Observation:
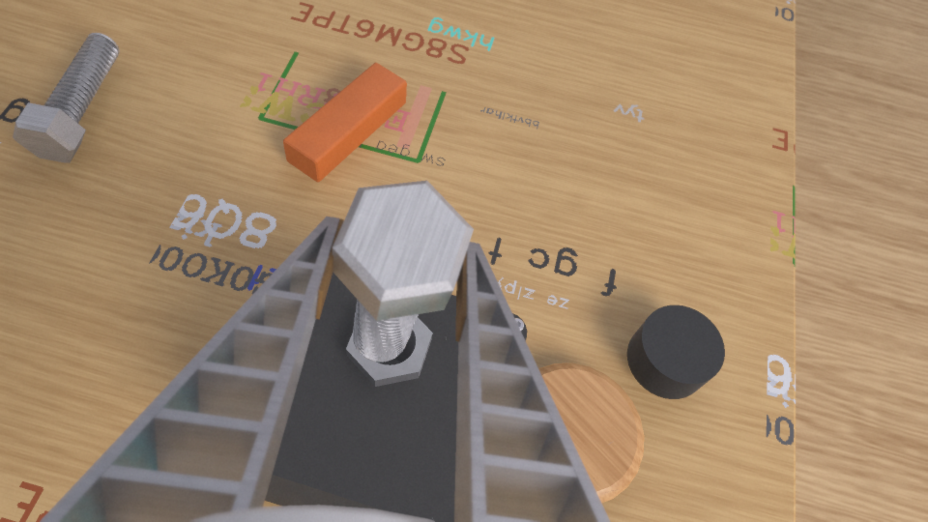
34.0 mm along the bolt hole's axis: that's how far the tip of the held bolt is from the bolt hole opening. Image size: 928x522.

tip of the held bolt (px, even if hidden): [380, 336]
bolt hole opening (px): [389, 340]
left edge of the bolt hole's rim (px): [363, 340]
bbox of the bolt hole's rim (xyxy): [363, 317, 415, 365]
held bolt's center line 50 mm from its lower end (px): [393, 285]
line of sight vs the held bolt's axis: 18°
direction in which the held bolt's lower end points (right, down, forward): [-0.19, 0.40, 0.90]
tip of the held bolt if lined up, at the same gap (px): [391, 304]
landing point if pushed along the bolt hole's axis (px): [380, 369]
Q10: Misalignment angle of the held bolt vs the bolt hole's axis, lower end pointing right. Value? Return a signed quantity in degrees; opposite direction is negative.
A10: -4
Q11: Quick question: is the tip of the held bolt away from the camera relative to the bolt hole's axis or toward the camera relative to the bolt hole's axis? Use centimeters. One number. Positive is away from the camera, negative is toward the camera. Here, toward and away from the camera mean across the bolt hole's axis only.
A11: -1.27
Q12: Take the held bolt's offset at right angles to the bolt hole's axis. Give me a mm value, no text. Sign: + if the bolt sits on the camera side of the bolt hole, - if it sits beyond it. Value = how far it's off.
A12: 12.7
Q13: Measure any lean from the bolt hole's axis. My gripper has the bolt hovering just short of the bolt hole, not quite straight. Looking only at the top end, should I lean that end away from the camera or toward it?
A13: Away from the camera.
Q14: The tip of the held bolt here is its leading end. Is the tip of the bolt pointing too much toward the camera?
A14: No
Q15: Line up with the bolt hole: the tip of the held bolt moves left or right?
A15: right
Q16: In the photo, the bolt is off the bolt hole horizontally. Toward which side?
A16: The left side
